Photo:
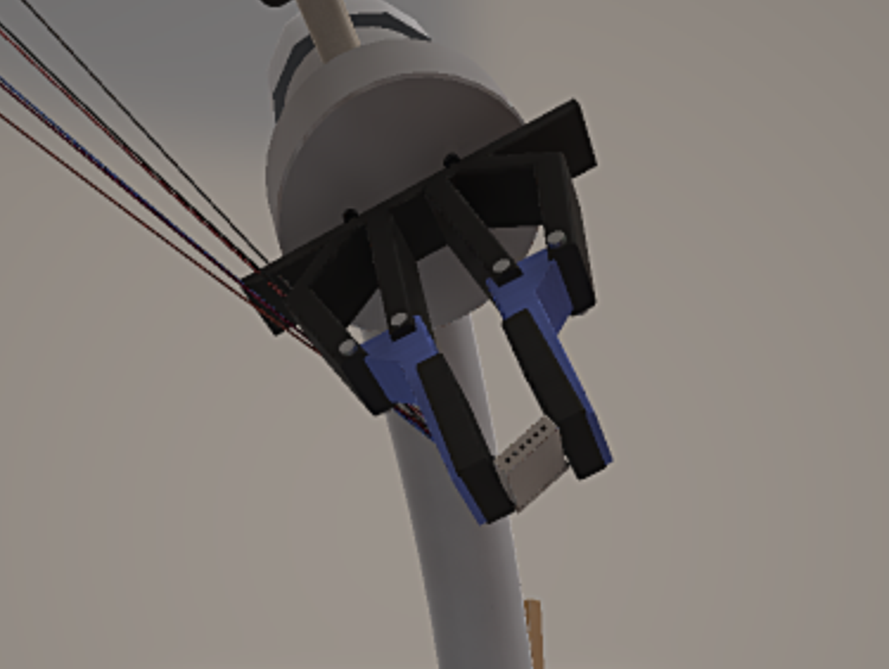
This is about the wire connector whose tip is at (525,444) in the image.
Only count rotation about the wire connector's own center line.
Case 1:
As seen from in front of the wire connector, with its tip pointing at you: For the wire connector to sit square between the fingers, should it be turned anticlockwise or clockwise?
clockwise

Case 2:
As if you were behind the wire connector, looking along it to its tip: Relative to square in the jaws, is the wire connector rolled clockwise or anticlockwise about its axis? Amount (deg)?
clockwise, 18.6 degrees
